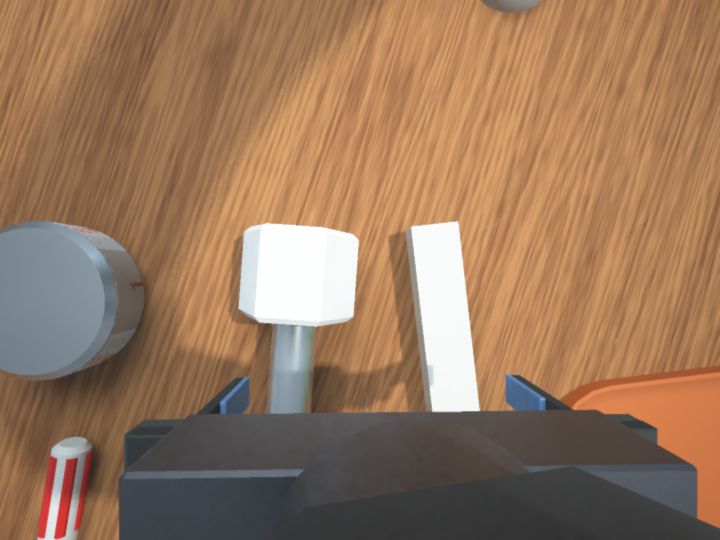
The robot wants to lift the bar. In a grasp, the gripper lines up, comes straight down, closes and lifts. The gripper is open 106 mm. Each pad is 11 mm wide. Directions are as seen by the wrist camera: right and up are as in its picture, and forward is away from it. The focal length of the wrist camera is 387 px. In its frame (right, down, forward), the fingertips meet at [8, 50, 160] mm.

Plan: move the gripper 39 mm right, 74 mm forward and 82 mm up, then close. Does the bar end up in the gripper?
No.
